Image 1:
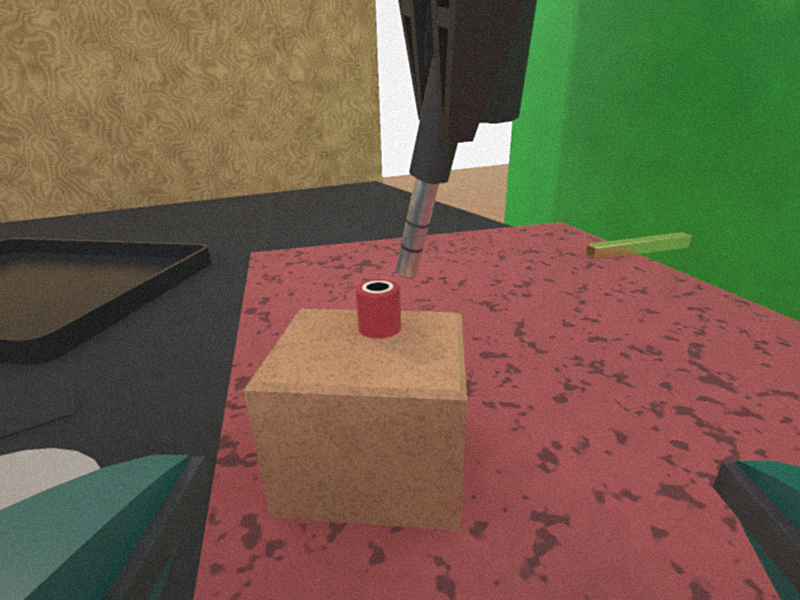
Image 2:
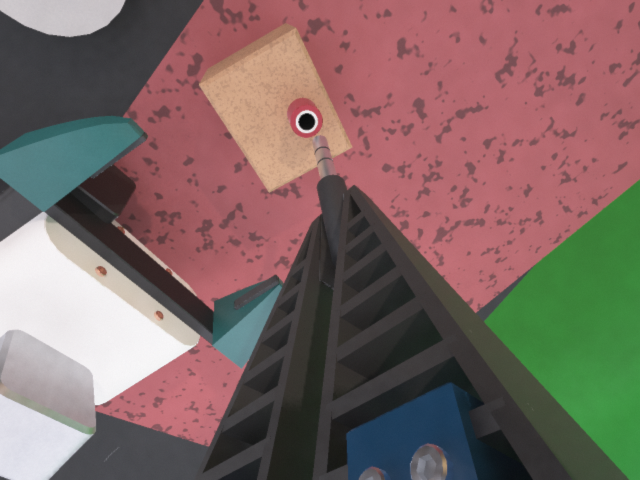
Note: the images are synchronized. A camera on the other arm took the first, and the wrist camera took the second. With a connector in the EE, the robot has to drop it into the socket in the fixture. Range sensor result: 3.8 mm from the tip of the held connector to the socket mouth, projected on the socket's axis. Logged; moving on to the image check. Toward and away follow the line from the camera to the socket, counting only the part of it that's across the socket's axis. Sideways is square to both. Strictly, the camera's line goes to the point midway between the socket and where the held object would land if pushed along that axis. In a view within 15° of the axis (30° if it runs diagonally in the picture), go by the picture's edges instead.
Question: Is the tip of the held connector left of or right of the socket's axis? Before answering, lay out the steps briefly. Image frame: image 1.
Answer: Tip at [405, 274], socket at [377, 286]
Gap along the axis ≈ 3.8 mm
Pushed straight in, it lands at [405, 285]
Its miss has a component of 27.8 px right
Scale that way ≈ 3.34 px/mm
Offset = 27.8 / 3.34 = 8.3 mm
=> Right
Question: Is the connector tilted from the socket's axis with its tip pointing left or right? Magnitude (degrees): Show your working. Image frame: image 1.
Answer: Tip at [405, 274]
30 mm back along its center line: [428, 175]
If it were straight, that would be at [403, 169]
The difference has a component of 24.2 px right
At about 3.82 px/mm, that's 24.2 / 3.82 = 6.3 mm
Its rear end leans asin(6.3 / 30) = 12° that way, so its tip points left
=> Left, 12°
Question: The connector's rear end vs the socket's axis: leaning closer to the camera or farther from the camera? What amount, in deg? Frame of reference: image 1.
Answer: Closer, 10°
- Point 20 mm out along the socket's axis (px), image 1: [374, 220]
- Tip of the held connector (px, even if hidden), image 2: [319, 140]
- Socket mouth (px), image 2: [306, 121]
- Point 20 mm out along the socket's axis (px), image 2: [314, 135]
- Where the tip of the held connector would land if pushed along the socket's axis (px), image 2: [317, 138]
